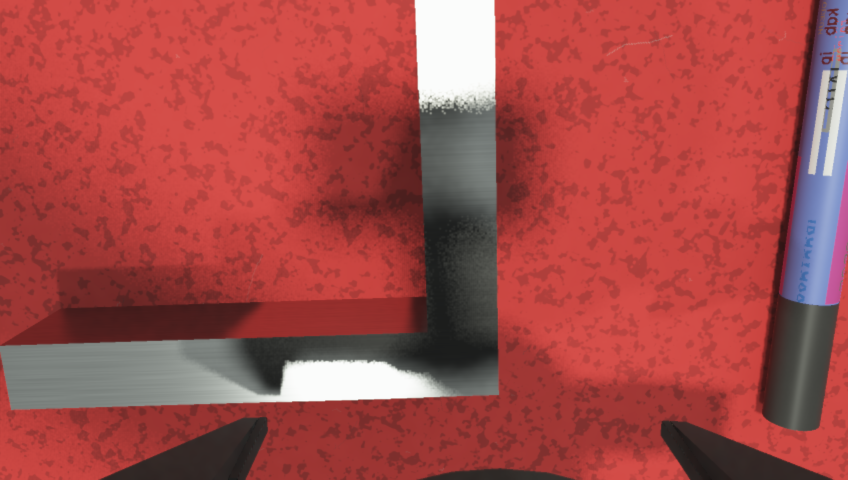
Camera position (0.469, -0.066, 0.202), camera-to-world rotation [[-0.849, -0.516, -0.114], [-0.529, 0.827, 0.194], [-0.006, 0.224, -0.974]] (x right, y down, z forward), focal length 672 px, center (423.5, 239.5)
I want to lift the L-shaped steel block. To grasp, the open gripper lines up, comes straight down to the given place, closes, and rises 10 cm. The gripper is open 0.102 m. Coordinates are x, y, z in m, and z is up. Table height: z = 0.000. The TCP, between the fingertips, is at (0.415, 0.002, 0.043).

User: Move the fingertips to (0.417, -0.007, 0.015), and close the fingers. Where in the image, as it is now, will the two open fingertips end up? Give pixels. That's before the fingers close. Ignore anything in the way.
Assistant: (296, 352) and (639, 355)

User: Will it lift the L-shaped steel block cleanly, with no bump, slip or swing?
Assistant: No

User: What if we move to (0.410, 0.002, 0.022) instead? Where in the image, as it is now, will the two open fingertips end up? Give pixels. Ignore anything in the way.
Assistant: (299, 396) and (649, 399)
